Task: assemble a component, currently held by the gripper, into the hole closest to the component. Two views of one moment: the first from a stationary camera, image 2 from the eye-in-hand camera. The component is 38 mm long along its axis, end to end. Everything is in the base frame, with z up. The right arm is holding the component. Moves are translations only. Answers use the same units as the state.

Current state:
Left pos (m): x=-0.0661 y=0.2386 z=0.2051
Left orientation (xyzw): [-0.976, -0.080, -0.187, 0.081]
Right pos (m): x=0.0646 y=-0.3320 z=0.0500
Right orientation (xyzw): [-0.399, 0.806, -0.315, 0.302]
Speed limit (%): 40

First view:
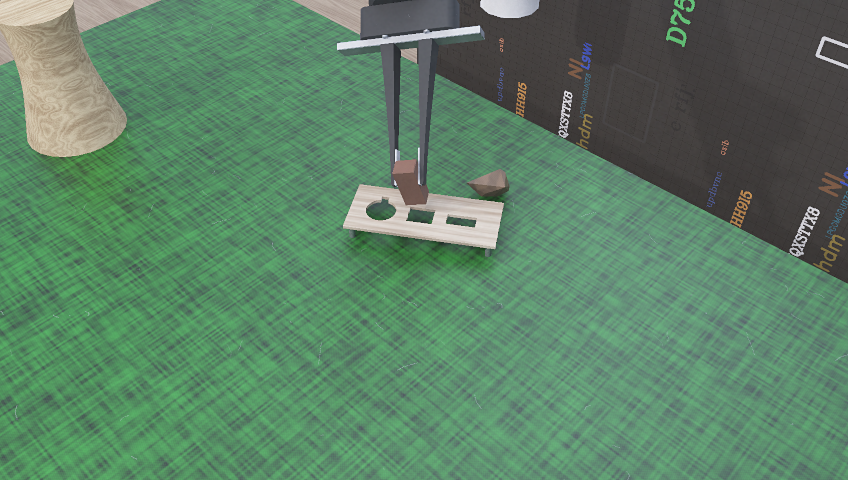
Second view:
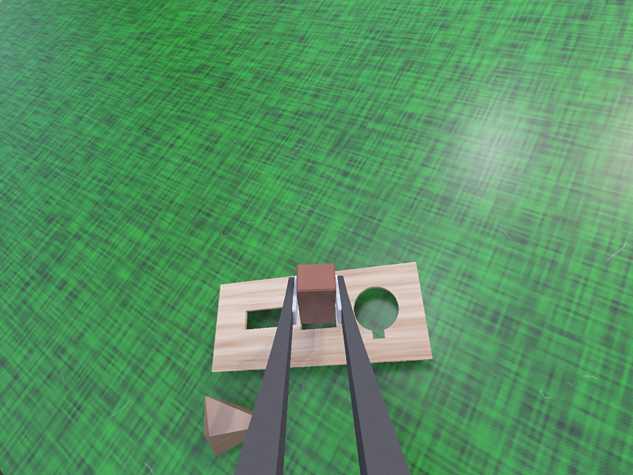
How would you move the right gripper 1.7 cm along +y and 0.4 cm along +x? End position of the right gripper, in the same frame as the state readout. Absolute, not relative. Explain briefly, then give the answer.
Now at x=0.0646 y=-0.3320 z=0.0500
Move by x=0.0040 y=0.0170 z=0.0000
x: 0.0646 + 0.0040 = 0.0686
y: -0.3320 + 0.0170 = -0.3150
z: 0.0500 + 0.0000 = 0.0500
Final answer: x=0.0686 y=-0.3150 z=0.0500
